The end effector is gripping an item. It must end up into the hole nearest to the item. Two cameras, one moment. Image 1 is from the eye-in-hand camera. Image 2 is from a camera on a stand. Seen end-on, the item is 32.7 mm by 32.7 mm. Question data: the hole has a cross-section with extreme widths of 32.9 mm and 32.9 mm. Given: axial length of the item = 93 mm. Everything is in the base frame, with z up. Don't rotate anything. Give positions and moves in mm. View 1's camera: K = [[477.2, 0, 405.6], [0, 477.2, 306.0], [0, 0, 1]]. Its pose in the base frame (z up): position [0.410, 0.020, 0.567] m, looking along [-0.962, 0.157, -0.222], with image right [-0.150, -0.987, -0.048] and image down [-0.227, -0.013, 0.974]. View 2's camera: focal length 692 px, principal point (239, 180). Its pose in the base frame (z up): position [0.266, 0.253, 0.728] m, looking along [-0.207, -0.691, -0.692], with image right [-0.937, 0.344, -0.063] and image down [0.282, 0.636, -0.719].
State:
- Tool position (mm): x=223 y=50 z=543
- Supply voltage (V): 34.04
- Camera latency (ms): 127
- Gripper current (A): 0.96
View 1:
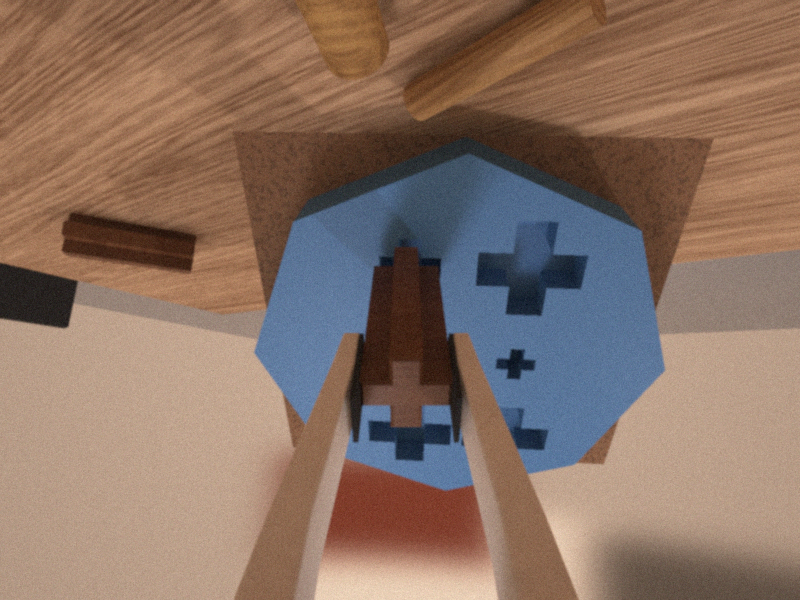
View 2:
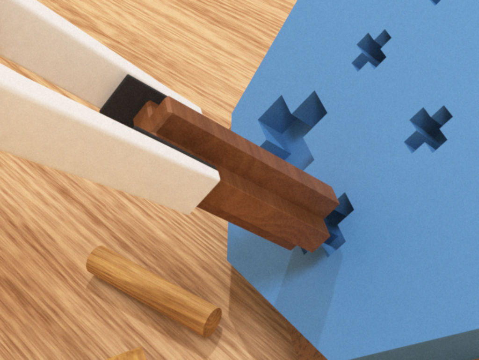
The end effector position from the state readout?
x=223 y=50 z=543
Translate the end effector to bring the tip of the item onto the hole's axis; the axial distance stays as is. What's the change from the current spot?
x=0 y=-2 z=0
